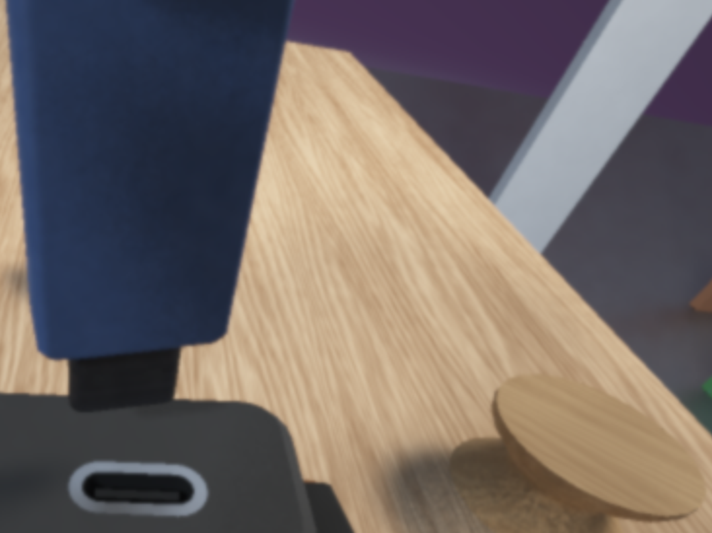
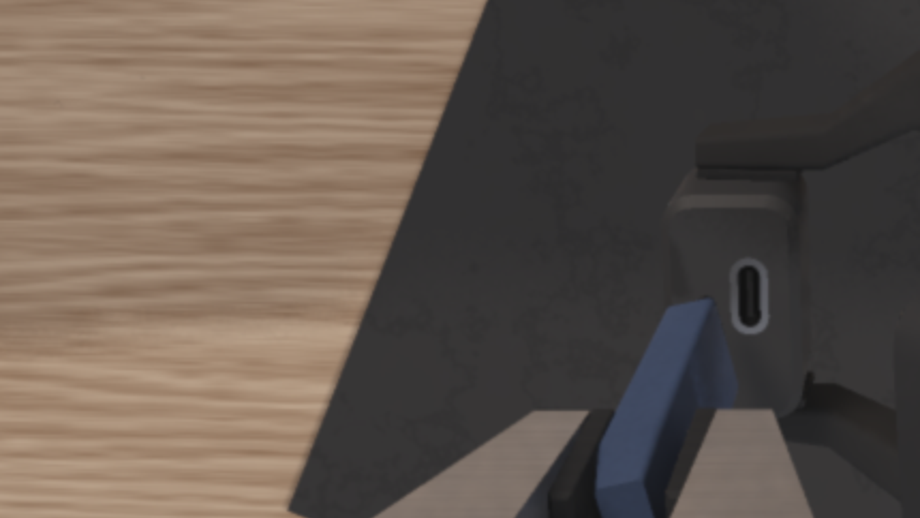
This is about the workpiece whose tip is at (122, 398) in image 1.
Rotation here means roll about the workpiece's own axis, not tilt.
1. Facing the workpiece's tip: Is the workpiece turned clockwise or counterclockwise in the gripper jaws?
clockwise

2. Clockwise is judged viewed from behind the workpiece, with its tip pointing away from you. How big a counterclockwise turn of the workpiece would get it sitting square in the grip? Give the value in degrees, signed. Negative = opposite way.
-12.7

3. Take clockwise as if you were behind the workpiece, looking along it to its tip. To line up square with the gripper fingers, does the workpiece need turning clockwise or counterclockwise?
clockwise
